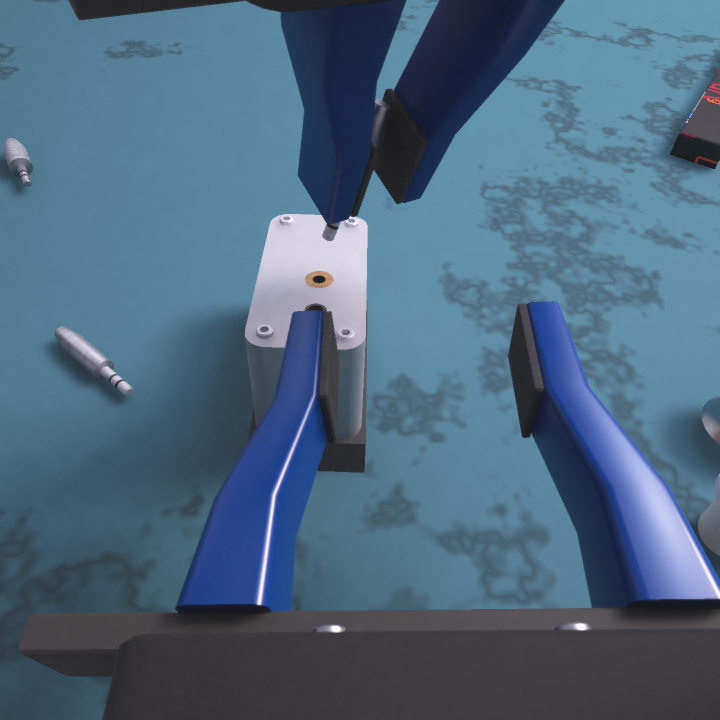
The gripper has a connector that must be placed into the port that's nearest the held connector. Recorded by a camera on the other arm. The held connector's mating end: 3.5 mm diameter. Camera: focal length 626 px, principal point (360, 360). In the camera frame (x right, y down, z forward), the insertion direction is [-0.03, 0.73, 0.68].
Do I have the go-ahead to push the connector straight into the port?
Not yet. Tilt the connector's tail end 20 deg left and 3 deg toward the camera, pivoting on its tip. Move the connector 3 mm left and 2 mm away from the camera. Then guide it straight in.

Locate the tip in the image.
(327, 238)

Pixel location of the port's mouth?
(319, 279)

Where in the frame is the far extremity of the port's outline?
(319, 275)

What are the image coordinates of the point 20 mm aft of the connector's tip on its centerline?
(353, 175)

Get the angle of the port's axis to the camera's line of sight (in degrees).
54

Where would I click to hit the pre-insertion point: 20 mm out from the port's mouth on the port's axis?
(318, 220)

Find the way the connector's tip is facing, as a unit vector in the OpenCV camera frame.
[-0.37, 0.72, 0.58]

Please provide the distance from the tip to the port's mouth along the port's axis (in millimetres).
15

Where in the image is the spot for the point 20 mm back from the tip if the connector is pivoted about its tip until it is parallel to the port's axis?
(326, 172)

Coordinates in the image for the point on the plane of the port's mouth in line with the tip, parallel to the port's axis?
(327, 283)
